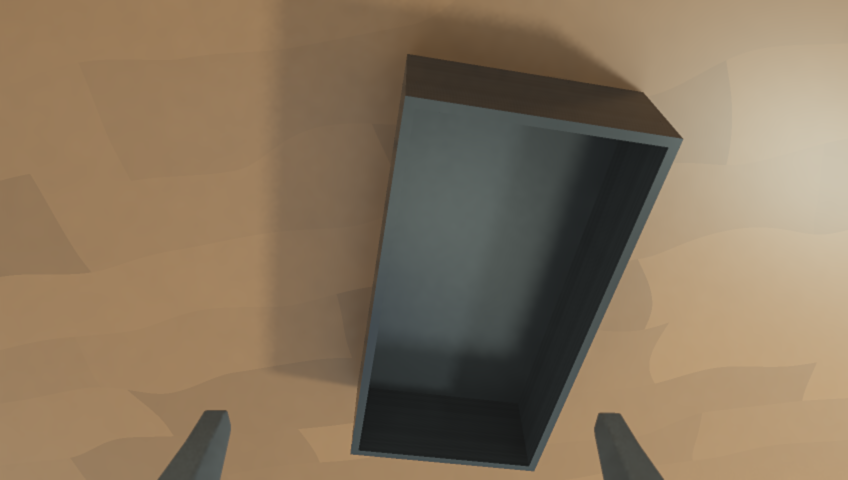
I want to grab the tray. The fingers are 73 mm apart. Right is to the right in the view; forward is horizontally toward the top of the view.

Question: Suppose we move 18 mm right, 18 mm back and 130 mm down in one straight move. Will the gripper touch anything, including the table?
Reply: No
